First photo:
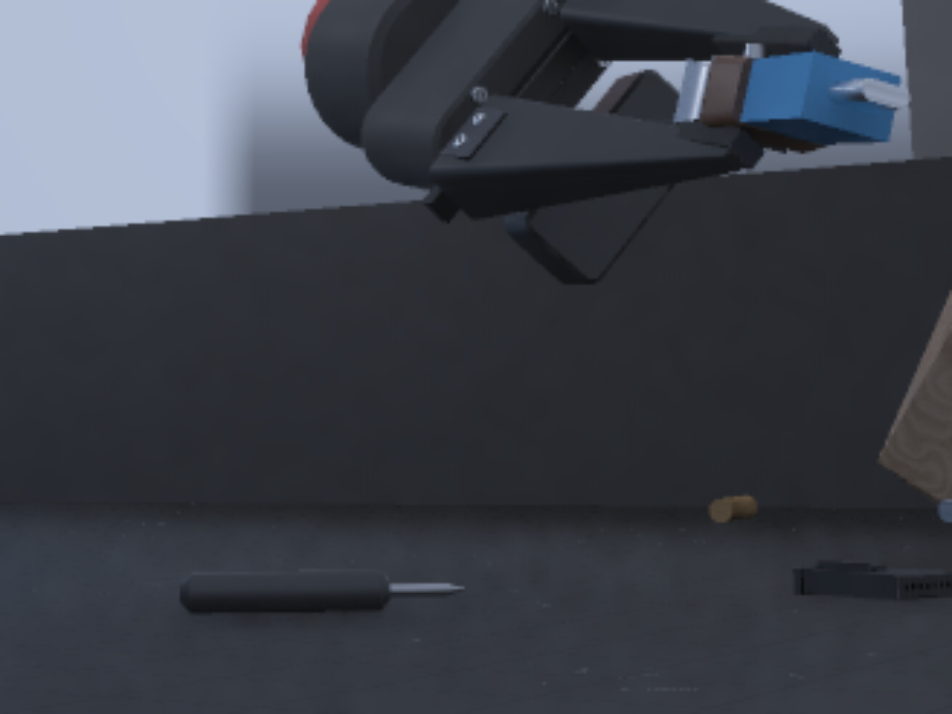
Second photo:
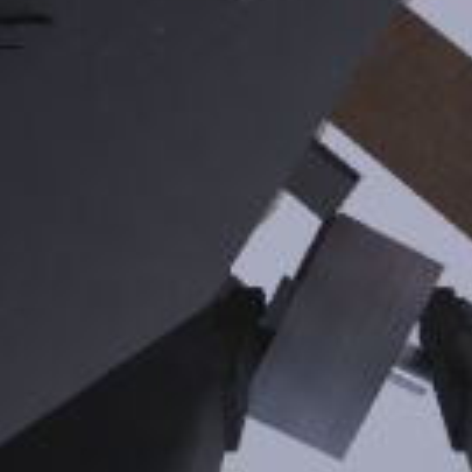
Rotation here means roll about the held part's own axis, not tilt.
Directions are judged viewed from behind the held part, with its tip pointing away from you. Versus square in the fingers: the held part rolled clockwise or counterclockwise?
clockwise
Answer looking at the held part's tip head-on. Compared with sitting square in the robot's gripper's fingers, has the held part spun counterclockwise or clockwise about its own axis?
counterclockwise
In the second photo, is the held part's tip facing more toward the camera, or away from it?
away
